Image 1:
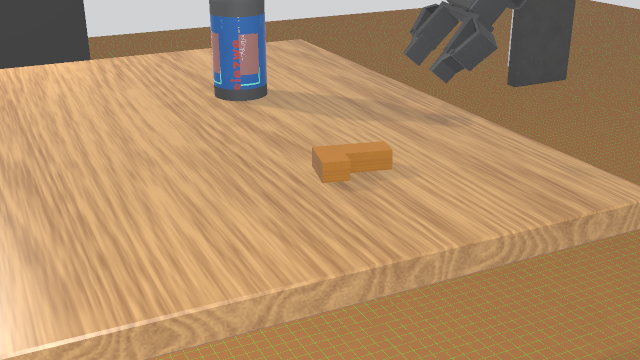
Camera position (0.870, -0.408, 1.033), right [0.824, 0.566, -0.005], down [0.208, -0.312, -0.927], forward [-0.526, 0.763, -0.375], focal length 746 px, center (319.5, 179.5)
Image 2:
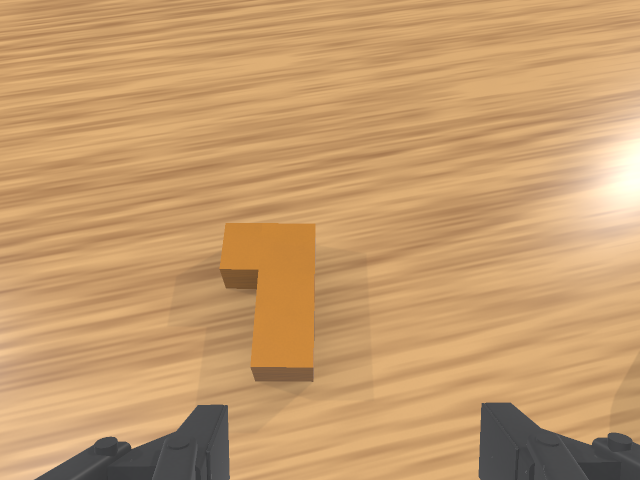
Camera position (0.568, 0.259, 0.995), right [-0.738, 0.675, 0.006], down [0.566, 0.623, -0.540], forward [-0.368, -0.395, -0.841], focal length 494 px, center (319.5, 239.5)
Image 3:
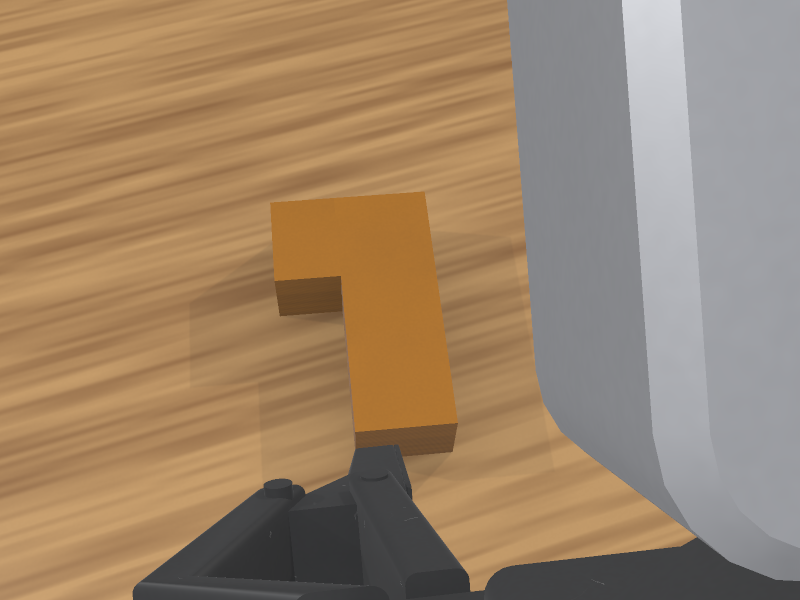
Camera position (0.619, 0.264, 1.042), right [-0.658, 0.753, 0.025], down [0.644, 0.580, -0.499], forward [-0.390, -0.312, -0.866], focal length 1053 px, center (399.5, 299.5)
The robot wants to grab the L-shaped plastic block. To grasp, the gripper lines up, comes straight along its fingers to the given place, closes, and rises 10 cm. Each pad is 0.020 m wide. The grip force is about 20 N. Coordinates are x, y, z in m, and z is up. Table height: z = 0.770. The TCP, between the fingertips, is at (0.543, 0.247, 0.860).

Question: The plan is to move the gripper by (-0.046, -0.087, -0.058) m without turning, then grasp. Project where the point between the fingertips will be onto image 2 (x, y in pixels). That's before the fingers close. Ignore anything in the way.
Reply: (285, 247)

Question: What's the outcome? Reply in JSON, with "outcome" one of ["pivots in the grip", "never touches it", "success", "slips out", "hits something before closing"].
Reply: {"outcome": "never touches it"}
